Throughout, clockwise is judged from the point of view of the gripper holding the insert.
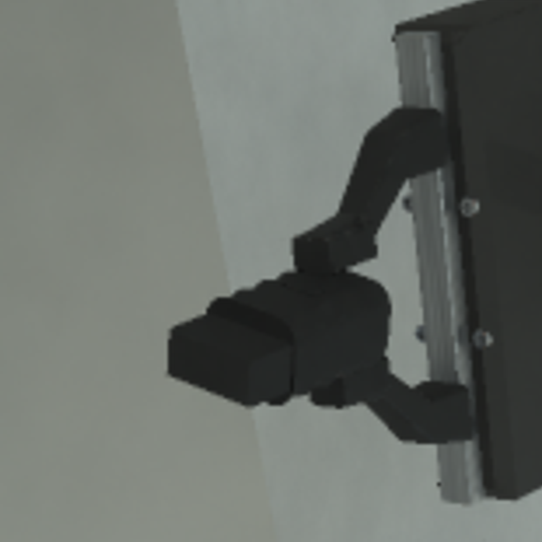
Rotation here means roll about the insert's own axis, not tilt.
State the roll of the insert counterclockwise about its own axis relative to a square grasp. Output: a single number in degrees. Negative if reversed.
13
